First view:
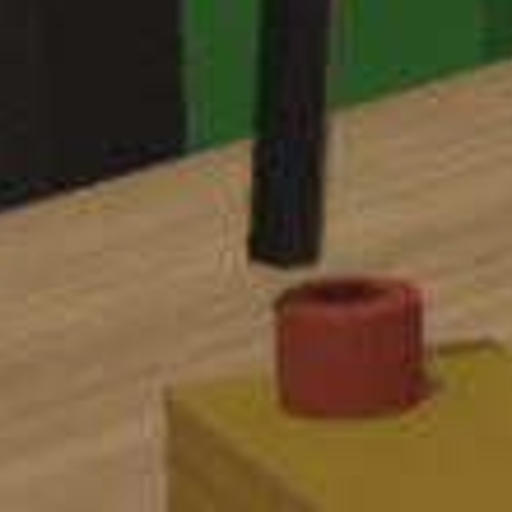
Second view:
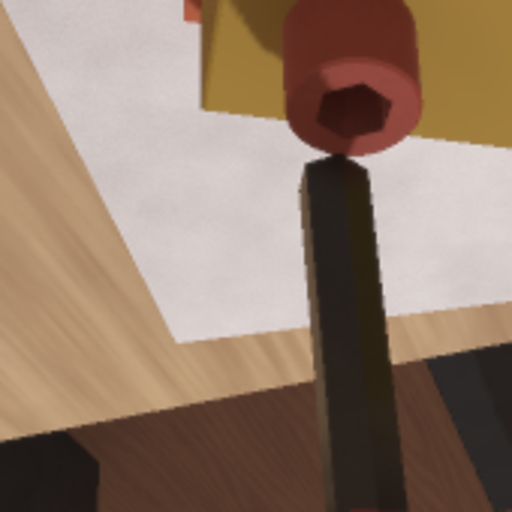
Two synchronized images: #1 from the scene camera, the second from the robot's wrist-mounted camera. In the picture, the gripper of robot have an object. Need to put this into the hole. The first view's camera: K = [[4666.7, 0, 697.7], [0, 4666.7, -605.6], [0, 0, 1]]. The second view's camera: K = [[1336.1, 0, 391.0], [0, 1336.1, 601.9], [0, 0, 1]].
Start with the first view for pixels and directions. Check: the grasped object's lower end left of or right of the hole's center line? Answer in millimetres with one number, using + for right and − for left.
-6
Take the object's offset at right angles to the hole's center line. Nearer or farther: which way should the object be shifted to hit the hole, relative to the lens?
Farther
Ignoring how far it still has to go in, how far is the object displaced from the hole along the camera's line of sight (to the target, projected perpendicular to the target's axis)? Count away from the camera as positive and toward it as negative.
-1 mm
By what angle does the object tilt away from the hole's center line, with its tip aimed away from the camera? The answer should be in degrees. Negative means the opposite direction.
-1
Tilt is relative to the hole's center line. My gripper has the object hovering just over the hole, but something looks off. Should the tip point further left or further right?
Further right.
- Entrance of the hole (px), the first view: [347, 294]
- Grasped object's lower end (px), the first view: [284, 261]
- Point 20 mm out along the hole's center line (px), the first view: [340, 98]
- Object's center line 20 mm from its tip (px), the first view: [295, 64]
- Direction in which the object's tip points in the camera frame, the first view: [-0.06, 1.00, 0.04]
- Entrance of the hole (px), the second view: [354, 112]
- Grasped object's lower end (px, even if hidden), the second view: [333, 176]
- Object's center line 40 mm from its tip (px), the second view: [363, 482]
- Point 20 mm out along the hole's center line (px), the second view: [363, 265]
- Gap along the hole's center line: 4 mm
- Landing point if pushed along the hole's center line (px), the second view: [331, 148]
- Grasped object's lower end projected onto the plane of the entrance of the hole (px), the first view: [286, 300]
